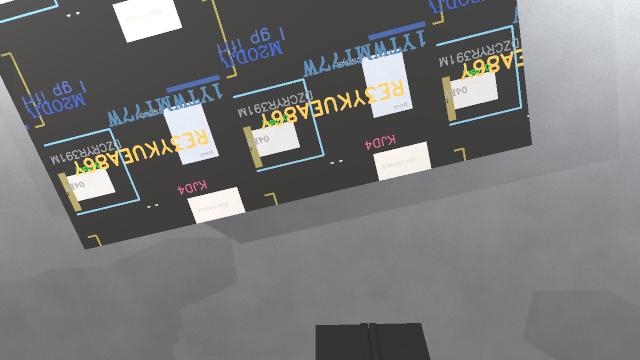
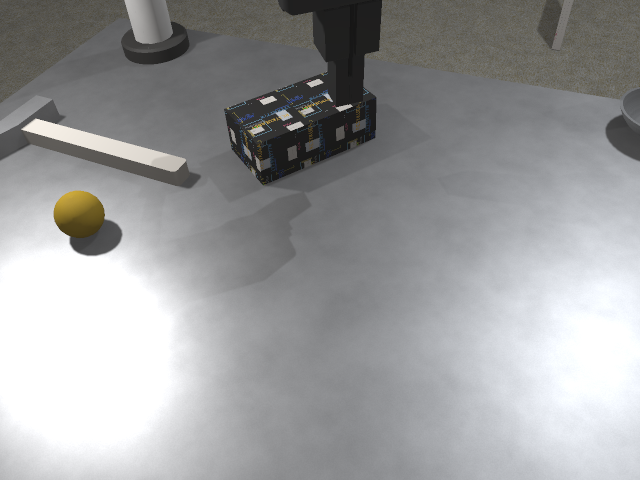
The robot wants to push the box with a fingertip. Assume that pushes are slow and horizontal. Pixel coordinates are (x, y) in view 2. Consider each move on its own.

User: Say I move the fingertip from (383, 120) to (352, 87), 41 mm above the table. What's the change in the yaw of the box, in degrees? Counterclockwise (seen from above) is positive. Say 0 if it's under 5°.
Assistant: 34

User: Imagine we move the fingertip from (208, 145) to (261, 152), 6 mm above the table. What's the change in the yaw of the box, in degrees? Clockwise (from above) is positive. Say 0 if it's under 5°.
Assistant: -15

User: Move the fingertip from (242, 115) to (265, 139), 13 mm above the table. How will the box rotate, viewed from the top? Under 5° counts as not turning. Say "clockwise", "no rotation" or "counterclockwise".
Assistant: counterclockwise

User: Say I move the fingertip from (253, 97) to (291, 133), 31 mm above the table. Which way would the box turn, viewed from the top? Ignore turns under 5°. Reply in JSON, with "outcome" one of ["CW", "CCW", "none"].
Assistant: {"outcome": "CCW"}

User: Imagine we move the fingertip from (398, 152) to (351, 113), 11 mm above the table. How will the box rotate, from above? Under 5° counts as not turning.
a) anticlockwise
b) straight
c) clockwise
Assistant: a
